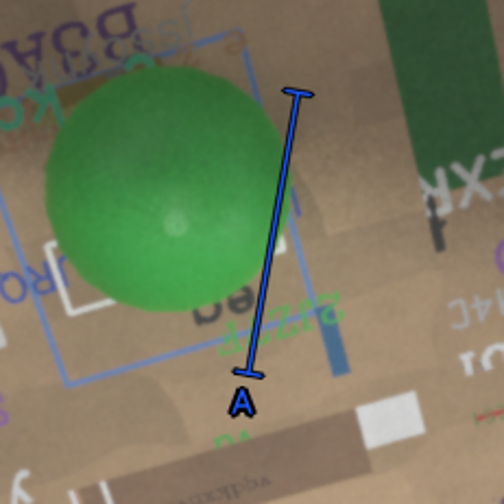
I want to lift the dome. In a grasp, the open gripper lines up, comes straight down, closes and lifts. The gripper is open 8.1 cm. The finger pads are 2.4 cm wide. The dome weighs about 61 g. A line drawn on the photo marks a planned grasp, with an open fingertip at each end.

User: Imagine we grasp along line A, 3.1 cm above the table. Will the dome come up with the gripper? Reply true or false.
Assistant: false
